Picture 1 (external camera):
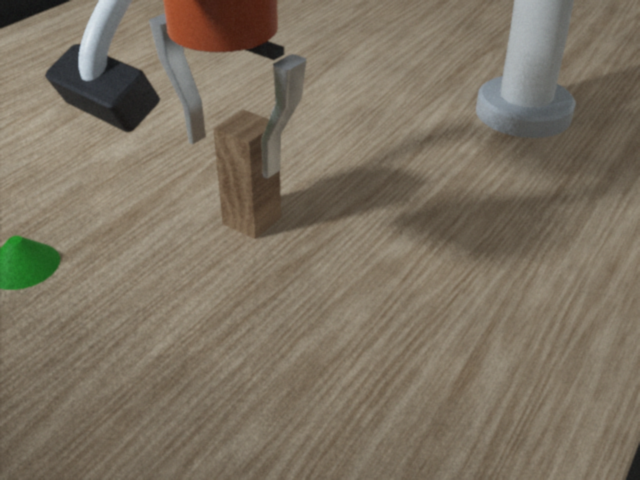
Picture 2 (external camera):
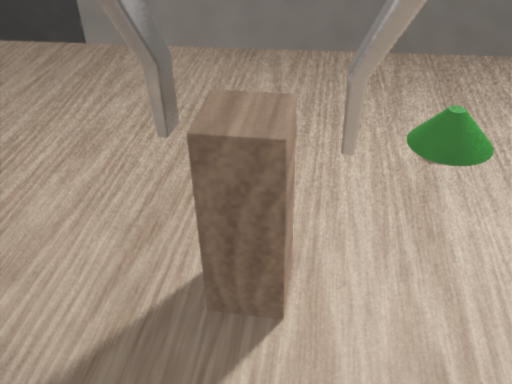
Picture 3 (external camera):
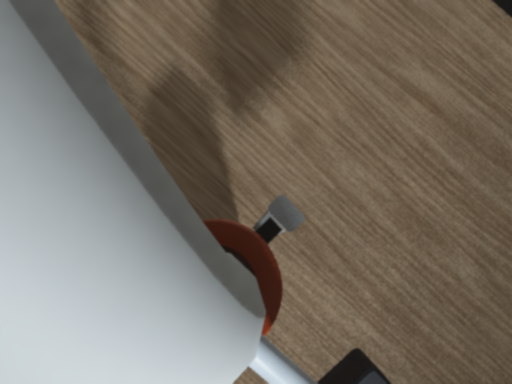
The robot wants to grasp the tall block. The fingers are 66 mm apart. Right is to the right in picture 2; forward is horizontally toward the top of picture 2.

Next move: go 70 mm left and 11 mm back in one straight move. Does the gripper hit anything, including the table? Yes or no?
Yes
